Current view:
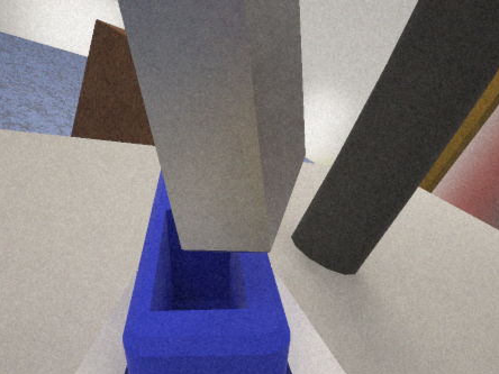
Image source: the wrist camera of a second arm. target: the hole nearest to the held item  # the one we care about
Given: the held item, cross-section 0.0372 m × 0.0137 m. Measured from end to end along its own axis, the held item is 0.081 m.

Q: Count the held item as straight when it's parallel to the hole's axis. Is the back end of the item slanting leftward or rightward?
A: It slants leftward.
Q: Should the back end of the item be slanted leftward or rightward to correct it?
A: It should be slanted rightward.
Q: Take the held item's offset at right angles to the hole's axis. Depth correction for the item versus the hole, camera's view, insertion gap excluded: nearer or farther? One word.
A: farther
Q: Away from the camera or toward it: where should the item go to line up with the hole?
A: Away from it
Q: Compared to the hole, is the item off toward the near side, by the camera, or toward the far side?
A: Toward the near side, 3.1 mm.
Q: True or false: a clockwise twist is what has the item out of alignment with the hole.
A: True
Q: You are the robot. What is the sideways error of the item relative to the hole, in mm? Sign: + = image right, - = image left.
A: +10.8 mm
